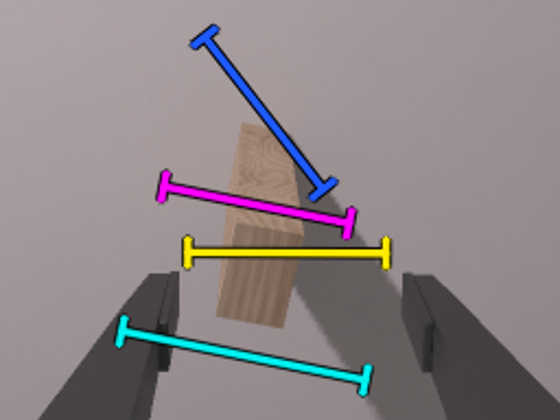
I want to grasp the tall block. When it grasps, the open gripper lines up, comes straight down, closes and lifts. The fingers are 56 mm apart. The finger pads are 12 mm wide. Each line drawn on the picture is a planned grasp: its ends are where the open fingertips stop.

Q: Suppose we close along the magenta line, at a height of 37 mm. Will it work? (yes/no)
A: yes
